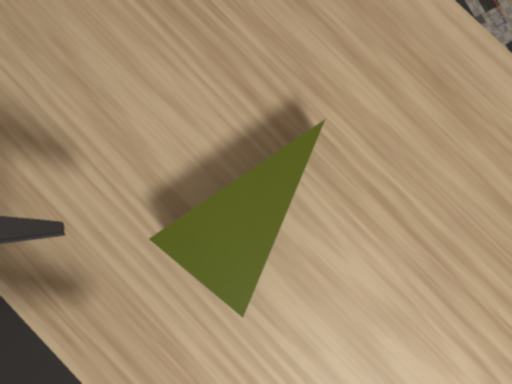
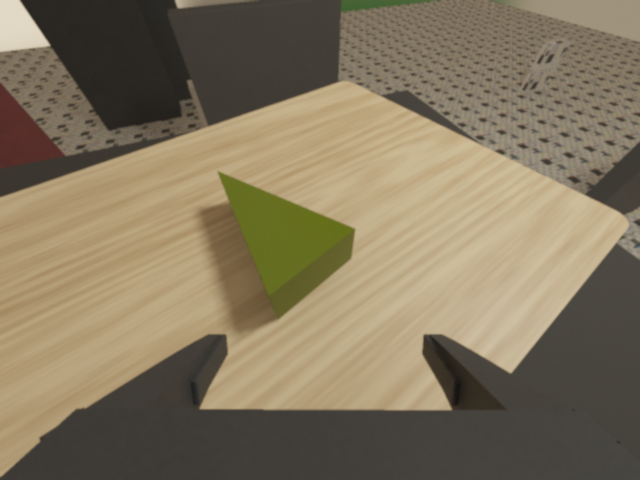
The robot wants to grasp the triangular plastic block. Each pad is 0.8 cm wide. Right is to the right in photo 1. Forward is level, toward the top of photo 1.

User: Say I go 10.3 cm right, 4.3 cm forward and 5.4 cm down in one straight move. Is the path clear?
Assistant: No.
